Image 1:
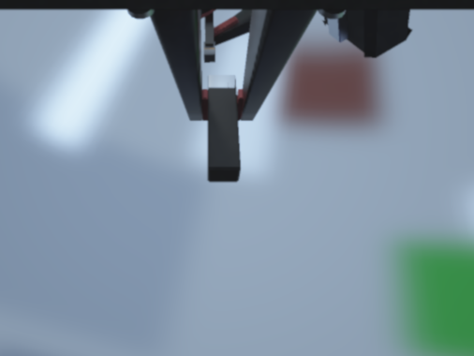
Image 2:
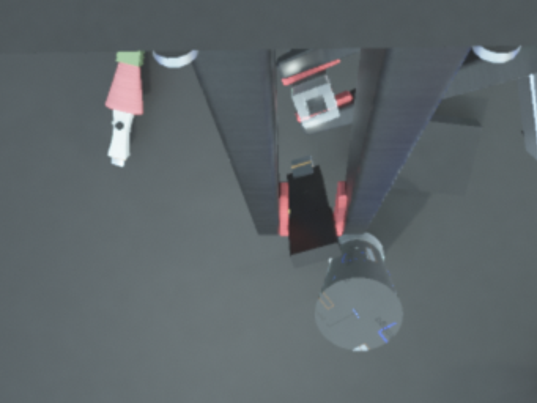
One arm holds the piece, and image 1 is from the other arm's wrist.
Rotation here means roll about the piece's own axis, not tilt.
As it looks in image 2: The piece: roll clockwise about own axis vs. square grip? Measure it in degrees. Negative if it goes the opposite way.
-17
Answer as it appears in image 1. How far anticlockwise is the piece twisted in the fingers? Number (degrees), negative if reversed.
-17
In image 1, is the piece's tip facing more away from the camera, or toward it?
Toward
